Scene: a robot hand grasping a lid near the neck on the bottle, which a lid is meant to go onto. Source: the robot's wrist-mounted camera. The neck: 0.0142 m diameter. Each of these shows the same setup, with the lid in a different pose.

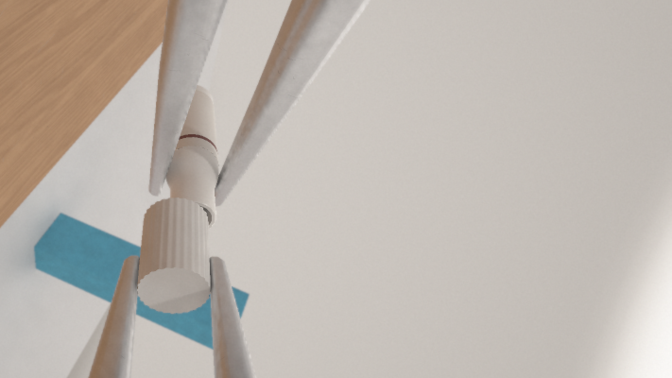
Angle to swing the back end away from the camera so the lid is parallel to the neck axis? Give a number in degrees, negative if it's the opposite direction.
+0.6

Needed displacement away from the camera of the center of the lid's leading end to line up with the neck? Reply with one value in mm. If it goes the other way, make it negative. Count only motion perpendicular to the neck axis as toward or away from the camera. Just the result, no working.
+2.7
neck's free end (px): (192, 218)
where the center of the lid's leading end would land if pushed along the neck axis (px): (176, 212)

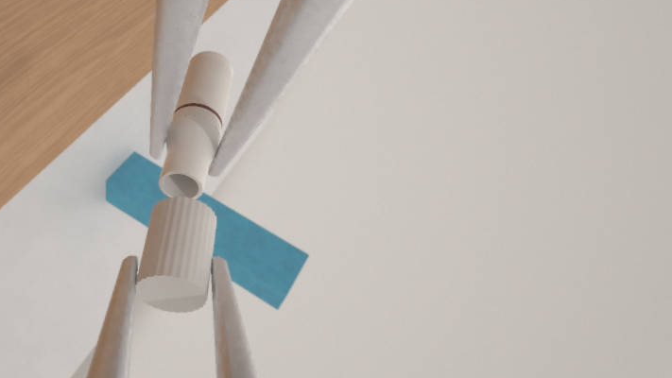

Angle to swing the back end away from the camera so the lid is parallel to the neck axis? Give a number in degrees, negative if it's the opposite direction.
-1.7

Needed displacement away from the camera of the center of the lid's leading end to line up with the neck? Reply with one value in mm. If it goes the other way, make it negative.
+2.3
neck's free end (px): (180, 186)
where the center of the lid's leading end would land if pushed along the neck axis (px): (191, 184)

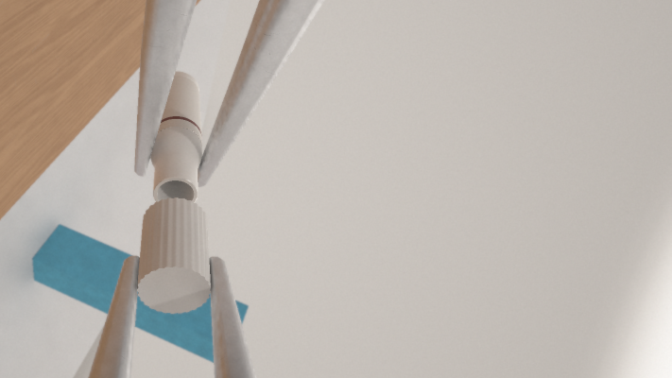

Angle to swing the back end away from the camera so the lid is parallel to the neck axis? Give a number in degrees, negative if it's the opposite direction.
0.0

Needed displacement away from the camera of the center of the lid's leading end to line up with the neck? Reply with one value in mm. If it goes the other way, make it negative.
0.0
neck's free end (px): (175, 194)
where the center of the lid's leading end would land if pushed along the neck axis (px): (175, 194)

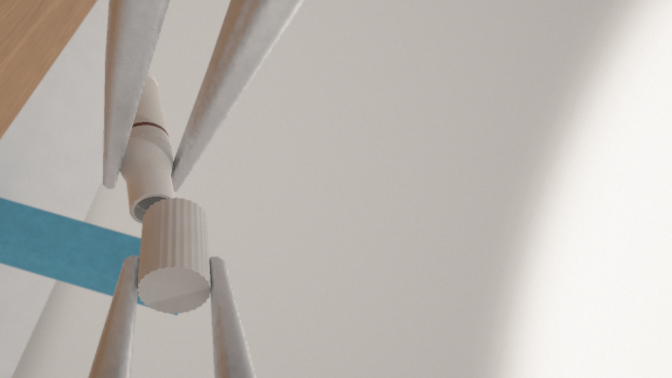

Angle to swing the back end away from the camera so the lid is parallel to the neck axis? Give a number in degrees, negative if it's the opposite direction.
+6.0

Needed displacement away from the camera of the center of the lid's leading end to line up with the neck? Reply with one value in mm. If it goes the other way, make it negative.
-1.8
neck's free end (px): (153, 209)
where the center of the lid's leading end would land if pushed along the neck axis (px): (172, 210)

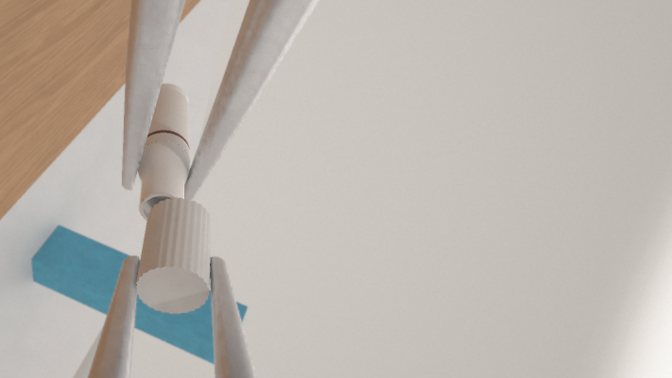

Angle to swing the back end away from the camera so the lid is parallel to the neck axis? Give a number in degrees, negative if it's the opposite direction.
-0.1

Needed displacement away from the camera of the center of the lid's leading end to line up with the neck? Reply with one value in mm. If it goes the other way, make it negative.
+4.2
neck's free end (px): (161, 209)
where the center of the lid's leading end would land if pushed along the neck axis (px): (179, 200)
